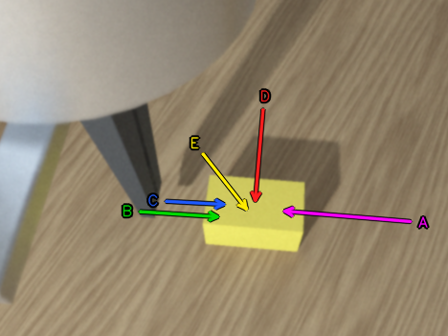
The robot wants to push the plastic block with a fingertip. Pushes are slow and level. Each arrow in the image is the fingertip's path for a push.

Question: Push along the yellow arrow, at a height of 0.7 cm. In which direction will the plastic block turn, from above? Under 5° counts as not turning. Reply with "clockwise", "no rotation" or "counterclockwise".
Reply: counterclockwise
